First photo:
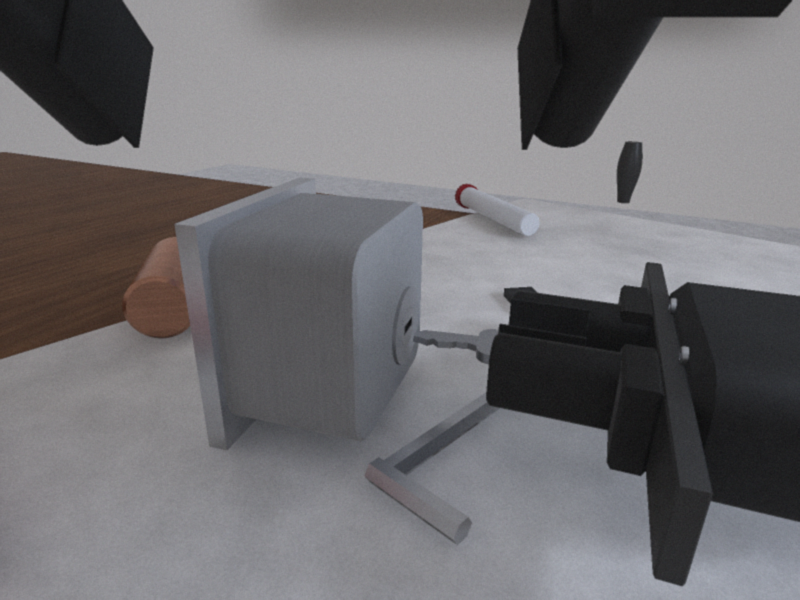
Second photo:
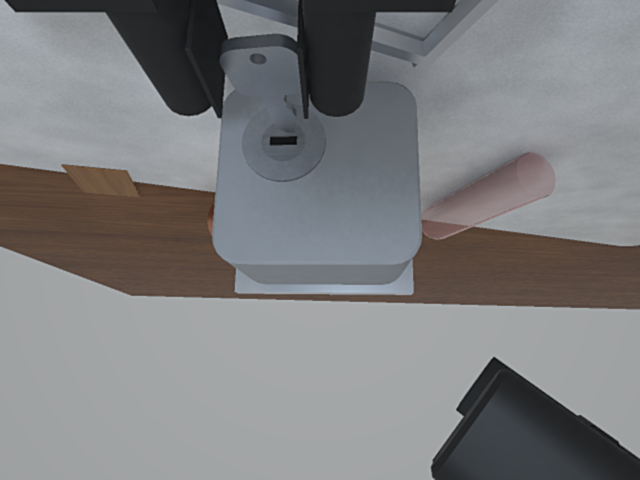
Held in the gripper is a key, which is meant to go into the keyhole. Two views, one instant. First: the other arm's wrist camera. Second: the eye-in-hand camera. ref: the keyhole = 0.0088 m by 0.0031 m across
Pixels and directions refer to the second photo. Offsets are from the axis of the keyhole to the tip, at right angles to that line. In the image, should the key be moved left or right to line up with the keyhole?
Left
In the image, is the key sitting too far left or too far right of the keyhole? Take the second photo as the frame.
Right
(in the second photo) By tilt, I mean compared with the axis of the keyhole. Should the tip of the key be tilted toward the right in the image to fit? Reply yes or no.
no
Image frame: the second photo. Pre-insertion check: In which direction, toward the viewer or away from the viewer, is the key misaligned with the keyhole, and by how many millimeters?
Away from the viewer, 1.5 mm
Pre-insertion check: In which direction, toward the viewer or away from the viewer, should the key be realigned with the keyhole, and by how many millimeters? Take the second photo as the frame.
Toward the viewer, 1.5 mm
